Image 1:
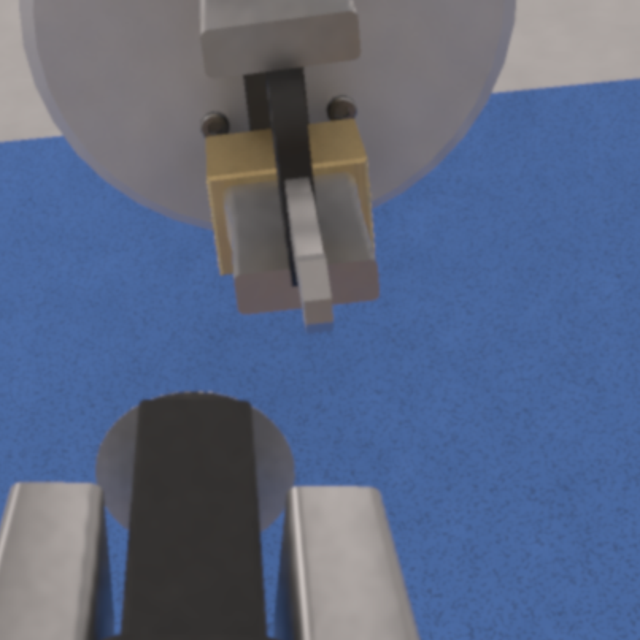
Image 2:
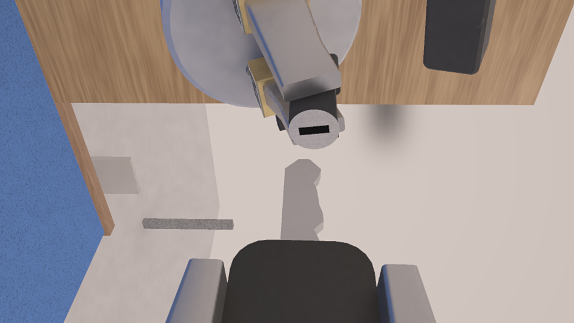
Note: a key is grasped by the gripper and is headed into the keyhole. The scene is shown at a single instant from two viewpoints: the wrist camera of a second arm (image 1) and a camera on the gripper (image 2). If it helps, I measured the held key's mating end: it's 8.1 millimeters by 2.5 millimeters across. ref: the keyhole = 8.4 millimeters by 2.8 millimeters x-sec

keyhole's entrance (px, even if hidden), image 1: x=194, y=474
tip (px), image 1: x=318, y=311
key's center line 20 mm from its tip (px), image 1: x=301, y=214
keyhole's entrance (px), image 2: x=314, y=130
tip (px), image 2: x=304, y=163
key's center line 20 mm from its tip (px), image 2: x=302, y=237
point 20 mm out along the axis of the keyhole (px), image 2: x=314, y=182
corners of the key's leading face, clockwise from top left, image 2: x=298, y=159, x=309, y=159, x=309, y=167, x=298, y=167
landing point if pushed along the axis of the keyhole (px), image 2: x=305, y=97
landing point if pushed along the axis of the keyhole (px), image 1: x=350, y=488
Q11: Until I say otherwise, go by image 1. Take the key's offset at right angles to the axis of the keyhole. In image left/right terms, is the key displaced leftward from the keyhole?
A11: No
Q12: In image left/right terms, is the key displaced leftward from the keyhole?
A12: No
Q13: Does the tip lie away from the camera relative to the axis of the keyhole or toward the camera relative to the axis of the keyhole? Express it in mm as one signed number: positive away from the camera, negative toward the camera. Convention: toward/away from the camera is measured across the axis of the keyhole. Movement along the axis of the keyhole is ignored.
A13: 2.2
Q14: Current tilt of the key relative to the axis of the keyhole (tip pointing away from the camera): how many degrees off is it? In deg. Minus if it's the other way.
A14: 0
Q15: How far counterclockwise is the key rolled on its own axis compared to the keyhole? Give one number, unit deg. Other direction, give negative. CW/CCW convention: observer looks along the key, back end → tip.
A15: -8
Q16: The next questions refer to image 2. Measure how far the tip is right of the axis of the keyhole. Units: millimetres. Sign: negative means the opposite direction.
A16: -2.4
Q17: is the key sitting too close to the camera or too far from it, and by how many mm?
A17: too close to the camera, 10.8 mm
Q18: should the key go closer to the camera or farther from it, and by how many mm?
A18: farther from the camera, 10.8 mm
